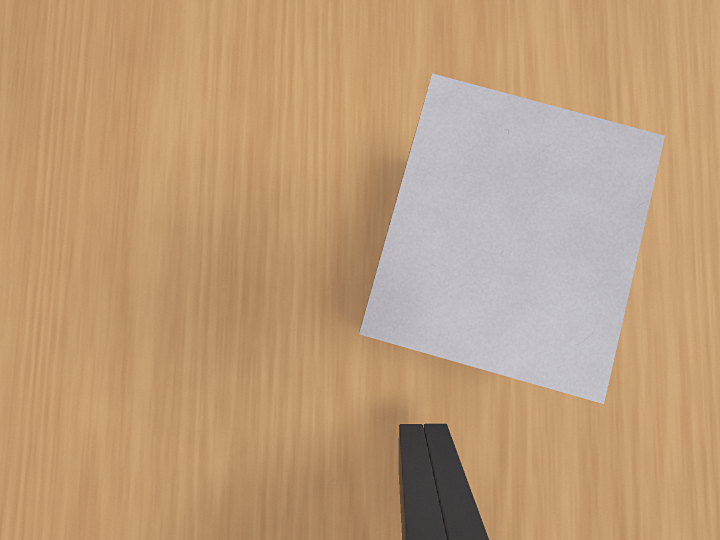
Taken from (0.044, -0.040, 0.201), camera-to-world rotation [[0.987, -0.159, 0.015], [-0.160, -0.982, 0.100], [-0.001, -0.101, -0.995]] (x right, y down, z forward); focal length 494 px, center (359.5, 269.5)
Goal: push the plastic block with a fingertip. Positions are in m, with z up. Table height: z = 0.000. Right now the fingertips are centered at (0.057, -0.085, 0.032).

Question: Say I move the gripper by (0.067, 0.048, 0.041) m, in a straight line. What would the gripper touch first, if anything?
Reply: The plastic block

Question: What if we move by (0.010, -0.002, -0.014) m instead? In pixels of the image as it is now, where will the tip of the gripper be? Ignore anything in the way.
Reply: (445, 438)
